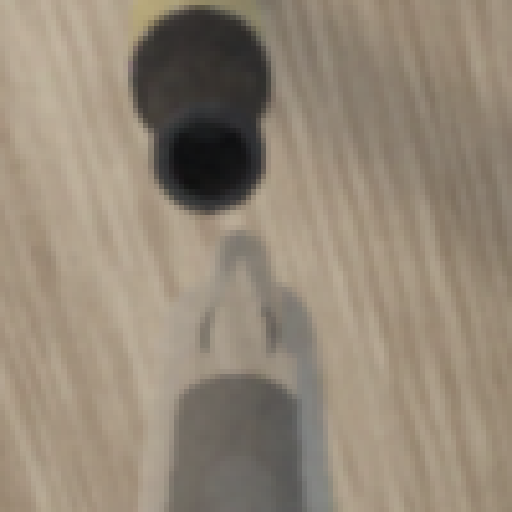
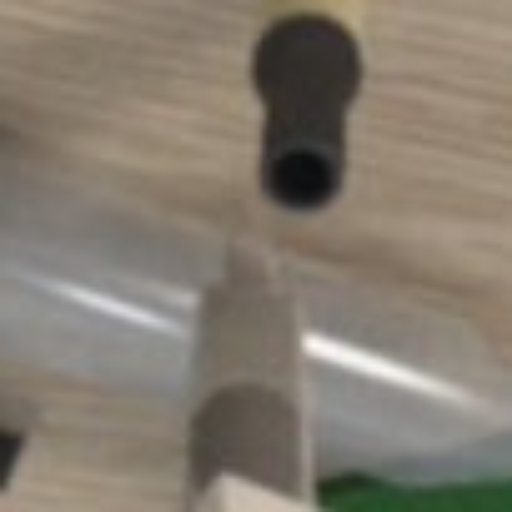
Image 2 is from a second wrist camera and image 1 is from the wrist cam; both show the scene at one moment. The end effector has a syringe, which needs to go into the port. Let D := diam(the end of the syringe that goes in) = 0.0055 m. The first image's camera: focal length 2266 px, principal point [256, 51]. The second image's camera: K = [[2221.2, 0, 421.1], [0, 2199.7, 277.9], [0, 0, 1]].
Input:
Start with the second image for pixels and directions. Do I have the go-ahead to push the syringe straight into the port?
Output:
Not yet. Swing the syringe's tail end 2.5 deg left, pivoting on its tip. Shift the syringe 5 mm right. Then guide it straight in.
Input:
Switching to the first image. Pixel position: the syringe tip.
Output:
[239, 258]
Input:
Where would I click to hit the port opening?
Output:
[209, 159]
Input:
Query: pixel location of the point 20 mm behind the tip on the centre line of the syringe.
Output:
[238, 342]
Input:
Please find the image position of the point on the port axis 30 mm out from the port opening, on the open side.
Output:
[221, 278]
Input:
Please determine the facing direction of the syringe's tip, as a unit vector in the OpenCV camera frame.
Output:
[0.00, -0.19, 0.98]
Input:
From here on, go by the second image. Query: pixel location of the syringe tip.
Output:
[247, 220]
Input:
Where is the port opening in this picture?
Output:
[301, 176]
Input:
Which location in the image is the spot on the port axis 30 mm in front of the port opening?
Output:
[293, 322]
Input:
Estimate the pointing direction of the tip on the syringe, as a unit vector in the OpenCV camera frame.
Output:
[-0.07, -0.48, 0.87]
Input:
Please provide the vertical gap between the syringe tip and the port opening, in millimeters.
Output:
11
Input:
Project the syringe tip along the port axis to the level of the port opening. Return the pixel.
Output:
[252, 172]
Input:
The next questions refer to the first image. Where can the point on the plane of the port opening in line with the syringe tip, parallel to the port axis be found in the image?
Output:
[234, 218]
